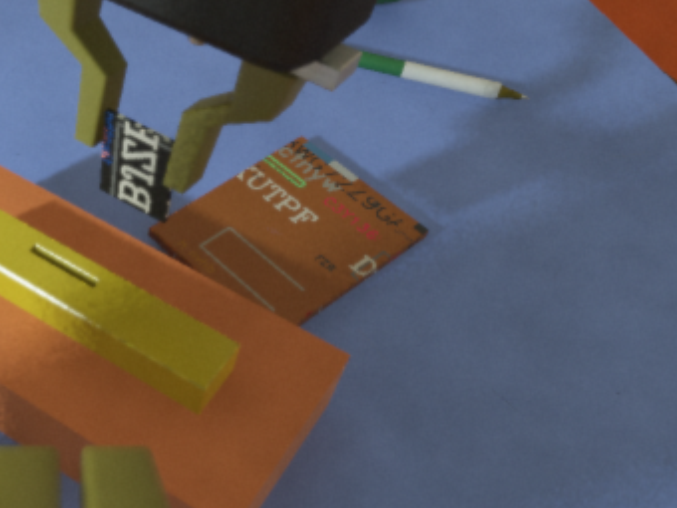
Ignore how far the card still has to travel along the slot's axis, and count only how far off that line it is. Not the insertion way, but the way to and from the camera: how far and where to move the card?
12 mm closer to the camera
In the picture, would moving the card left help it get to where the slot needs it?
Yes
